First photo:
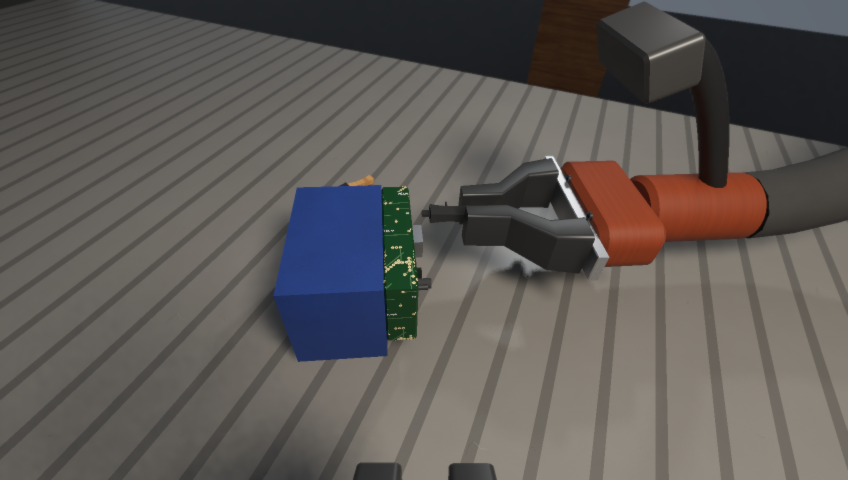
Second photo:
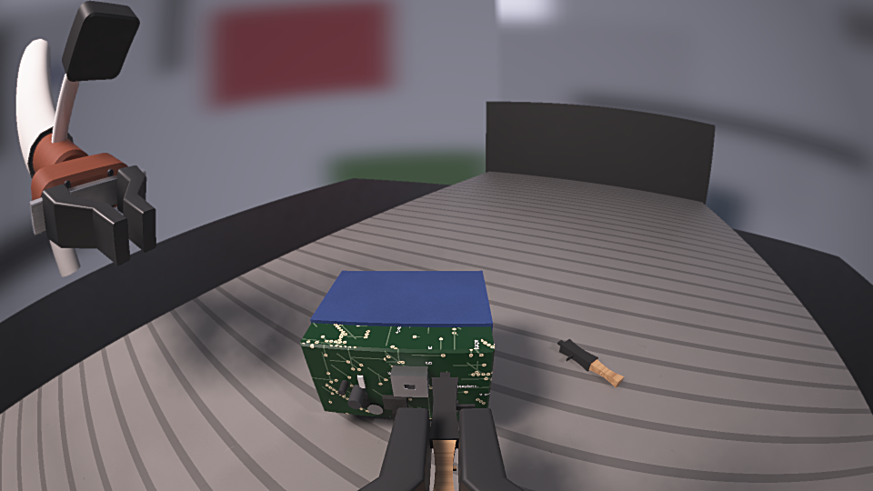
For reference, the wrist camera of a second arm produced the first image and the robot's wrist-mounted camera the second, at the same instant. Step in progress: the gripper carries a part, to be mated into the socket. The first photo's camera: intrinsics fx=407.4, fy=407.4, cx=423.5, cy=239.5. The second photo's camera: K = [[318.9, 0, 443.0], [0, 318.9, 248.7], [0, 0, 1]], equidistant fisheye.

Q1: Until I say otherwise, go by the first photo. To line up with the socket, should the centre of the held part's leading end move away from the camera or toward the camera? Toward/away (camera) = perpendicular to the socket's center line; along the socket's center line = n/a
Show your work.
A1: The first photo: leading end at (421, 213), socket at (421, 241)
The second photo: leading end at (445, 373), socket at (409, 387)
Let g be the gap along the axis, d the offset away from the first photo's camera, and s the offset downward in the first photo
s ≈ -15.6 mm
In the first photo it looks 0.6 mm out along the axis: 1.0 g - 0.08 d = 0.6
In the second photo it looks 11.9 mm across the axis (right is positive): 0.84 d - 0.55 s = 11.9
Solving: g = 0.9 mm, d = 4.0 mm
Final answer: Toward
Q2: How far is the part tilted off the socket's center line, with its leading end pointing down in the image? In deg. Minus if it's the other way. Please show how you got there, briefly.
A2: Leading end at (421, 213)
20 mm back along its center line: (456, 213)
If it were straight, that would be at (456, 212)
The difference has a component of 1.6 px down in the image
At about 1.74 px/mm, that's 1.6 / 1.74 = 0.9 mm
Its back end leans asin(0.9 / 20) = 3° that way, so its leading end points up in the image
Final answer: -3
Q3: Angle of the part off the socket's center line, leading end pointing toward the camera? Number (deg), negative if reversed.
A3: +3
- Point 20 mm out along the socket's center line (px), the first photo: (457, 239)
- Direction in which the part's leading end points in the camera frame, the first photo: [-0.99, -0.01, -0.14]
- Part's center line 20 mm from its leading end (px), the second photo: (444, 419)
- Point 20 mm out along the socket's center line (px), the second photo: (404, 428)
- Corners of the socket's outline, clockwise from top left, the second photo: (404, 384), (414, 385), (415, 389), (404, 388)
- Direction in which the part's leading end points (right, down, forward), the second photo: [0.01, -0.45, 0.90]
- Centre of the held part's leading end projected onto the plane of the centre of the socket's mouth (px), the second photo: (445, 372)
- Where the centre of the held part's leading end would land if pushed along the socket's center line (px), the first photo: (420, 213)
